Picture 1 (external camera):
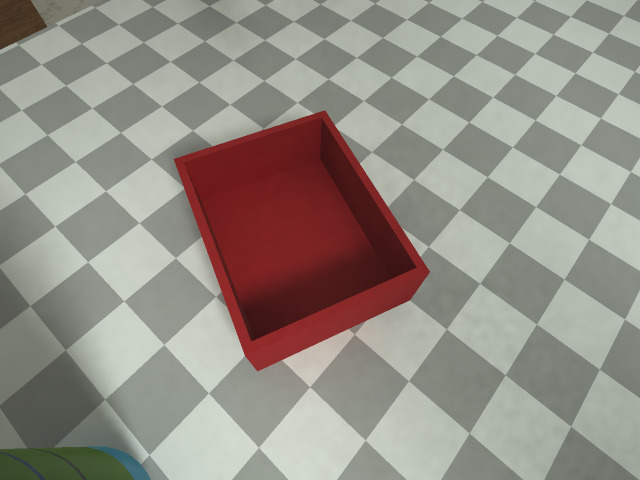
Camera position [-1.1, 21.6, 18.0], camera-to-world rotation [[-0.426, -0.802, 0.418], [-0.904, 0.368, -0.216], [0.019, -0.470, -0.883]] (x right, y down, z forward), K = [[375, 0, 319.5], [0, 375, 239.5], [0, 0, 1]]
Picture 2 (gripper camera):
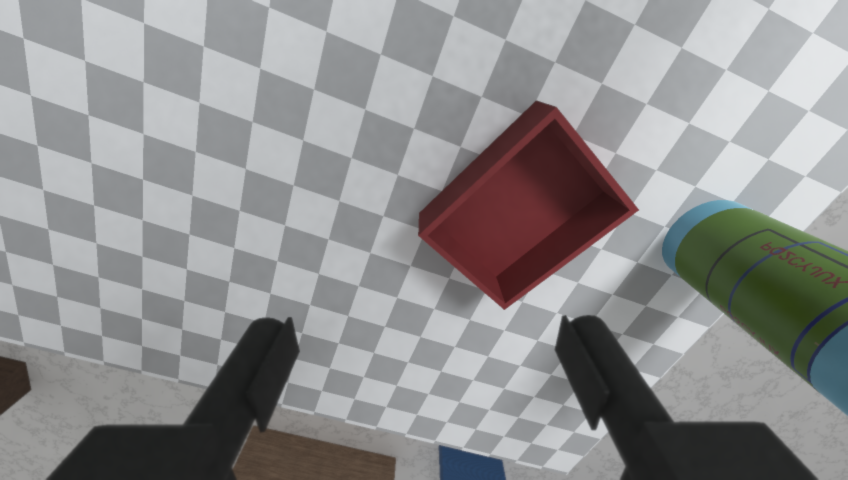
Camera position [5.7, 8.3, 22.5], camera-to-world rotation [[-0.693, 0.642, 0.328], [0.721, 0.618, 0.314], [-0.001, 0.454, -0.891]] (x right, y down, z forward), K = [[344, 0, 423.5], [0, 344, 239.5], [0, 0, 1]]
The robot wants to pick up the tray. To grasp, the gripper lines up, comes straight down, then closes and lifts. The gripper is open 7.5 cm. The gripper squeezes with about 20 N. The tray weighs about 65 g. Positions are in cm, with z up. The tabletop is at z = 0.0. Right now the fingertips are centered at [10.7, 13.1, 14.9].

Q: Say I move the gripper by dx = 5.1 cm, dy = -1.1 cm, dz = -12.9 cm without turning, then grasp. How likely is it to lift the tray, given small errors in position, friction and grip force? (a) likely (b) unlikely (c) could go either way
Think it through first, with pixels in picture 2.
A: Open fingertips: [302, 231] and [416, 230]
Their height above the table: 2.0 cm
Way in: a finger hits the tray at [418, 235].
Answer: b

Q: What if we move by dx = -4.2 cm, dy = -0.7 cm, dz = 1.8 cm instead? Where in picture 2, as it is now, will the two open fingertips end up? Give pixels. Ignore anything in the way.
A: [359, 261] and [745, 258]

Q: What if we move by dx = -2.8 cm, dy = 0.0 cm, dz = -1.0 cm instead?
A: [363, 257] and [625, 255]

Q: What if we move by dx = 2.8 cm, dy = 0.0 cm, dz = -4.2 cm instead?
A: [291, 302] and [468, 301]

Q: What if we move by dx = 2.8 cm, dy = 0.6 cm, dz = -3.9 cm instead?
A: [299, 315] and [478, 313]

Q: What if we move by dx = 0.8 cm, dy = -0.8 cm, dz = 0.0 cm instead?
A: [257, 335] and [517, 334]

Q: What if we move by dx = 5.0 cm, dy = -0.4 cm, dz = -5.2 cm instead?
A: [264, 310] and [425, 309]

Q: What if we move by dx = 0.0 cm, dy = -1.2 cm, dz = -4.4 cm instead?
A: [307, 238] and [499, 236]

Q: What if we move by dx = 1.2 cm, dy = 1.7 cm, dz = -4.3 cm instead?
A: [346, 300] and [523, 299]
